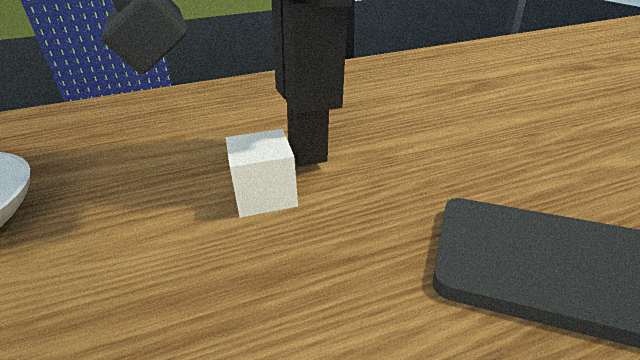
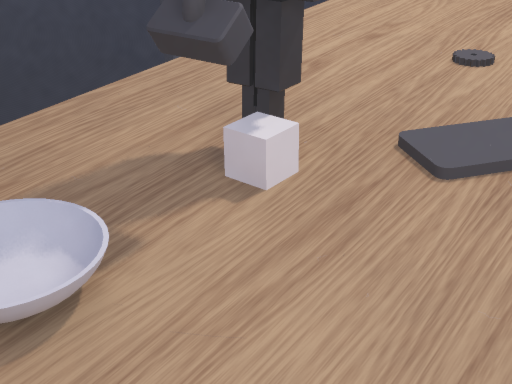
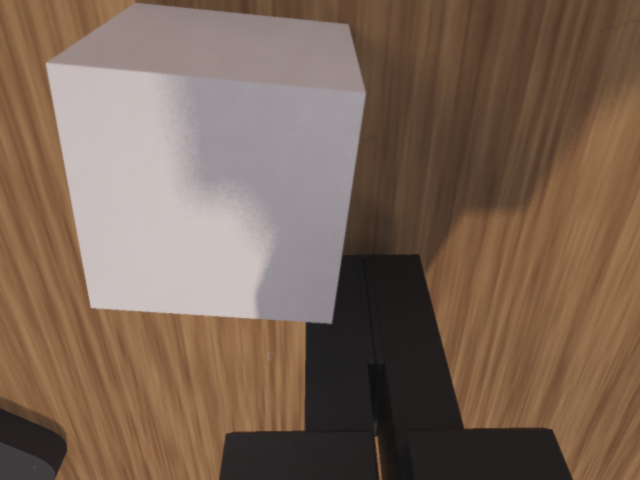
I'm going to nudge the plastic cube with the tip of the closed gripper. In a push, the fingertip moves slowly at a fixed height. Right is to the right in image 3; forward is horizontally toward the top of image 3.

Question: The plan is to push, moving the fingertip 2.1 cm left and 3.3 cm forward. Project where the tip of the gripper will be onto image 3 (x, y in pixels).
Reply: (259, 160)

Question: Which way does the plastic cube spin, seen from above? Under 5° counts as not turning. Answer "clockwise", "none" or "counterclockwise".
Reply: counterclockwise
